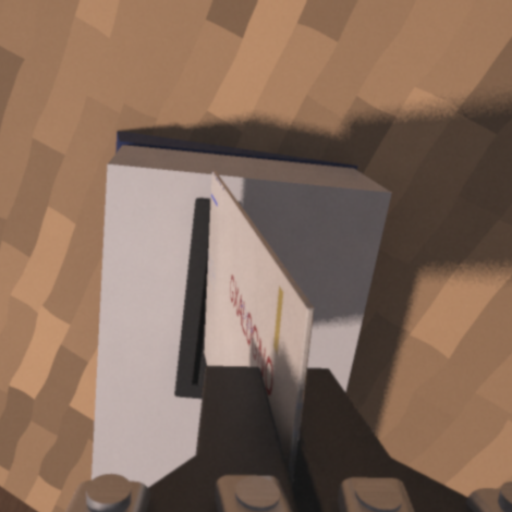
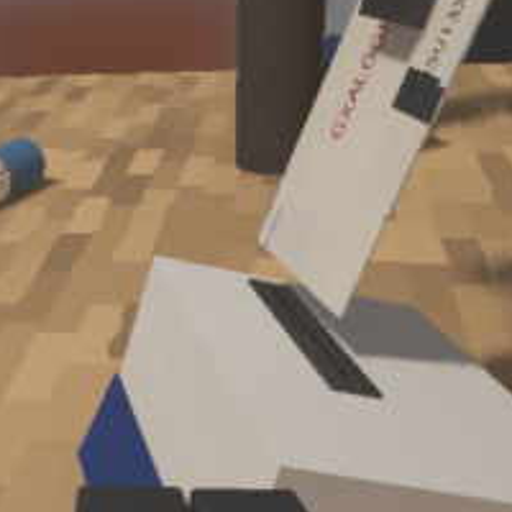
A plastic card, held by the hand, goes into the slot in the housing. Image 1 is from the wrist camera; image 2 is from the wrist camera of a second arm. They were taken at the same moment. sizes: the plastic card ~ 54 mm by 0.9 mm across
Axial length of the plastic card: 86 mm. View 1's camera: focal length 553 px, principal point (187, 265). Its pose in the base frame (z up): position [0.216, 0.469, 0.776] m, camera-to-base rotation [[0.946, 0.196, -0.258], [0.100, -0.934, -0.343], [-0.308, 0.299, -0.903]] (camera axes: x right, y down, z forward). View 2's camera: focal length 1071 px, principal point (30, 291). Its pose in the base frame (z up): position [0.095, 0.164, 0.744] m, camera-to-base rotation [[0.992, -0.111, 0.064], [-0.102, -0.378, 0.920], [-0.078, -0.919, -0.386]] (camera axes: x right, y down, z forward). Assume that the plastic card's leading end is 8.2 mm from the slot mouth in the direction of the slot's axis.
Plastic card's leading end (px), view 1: (209, 266)
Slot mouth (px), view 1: (205, 306)
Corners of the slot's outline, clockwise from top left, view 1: (212, 220), (218, 221), (198, 383), (192, 382)
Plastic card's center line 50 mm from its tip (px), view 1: (241, 357)
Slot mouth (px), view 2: (308, 329)
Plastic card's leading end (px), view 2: (295, 276)
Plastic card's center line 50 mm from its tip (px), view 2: (376, 94)
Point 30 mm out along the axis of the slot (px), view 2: (349, 218)
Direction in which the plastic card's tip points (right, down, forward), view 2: [-0.32, 0.89, 0.33]
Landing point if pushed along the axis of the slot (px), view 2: (285, 304)
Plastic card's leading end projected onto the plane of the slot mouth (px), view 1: (208, 257)
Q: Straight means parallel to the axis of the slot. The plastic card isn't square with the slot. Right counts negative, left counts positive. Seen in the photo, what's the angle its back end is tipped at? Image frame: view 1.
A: -5°
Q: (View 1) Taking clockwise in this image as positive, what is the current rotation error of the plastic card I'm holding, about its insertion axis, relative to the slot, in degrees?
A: -4°
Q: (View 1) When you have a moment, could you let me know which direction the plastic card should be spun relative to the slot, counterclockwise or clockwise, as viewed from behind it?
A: Clockwise
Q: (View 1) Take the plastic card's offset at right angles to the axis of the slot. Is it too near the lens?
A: Yes
